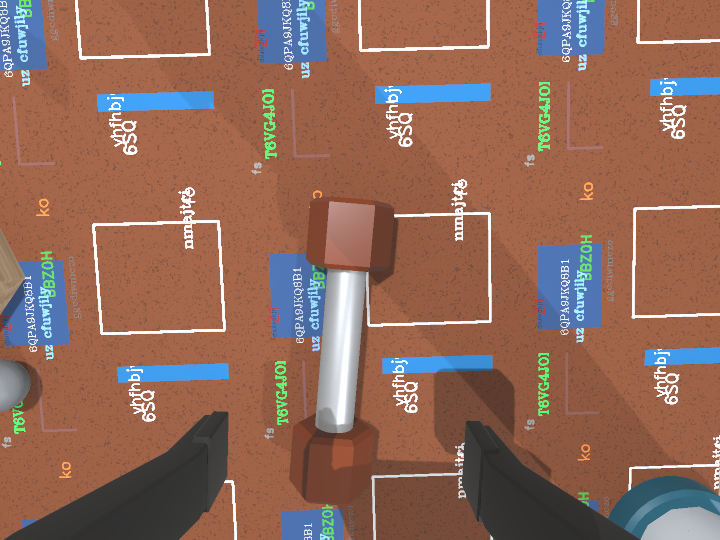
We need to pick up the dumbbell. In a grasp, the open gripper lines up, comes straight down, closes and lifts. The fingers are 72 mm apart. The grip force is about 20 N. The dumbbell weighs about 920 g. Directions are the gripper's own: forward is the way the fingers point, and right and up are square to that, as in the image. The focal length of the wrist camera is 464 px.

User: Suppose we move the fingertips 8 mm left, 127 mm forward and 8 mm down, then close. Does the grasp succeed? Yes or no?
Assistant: No

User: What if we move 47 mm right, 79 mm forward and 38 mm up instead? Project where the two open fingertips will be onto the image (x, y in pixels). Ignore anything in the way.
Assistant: (376, 292) and (528, 298)

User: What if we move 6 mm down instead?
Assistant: (227, 464) and (462, 472)

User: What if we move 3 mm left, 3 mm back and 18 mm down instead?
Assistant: (215, 507) and (453, 515)
